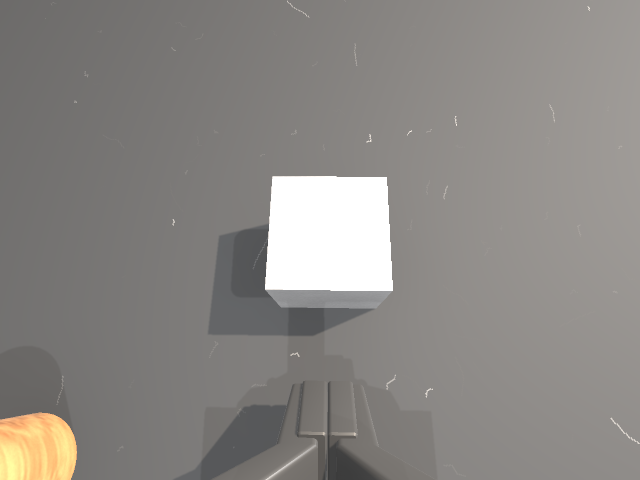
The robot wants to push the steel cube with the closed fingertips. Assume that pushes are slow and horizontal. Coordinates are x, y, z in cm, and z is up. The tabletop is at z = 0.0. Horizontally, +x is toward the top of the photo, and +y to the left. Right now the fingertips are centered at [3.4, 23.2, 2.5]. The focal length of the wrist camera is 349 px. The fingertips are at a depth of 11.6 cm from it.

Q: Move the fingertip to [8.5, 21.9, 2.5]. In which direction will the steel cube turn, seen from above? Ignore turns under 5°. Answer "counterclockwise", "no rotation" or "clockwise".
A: counterclockwise
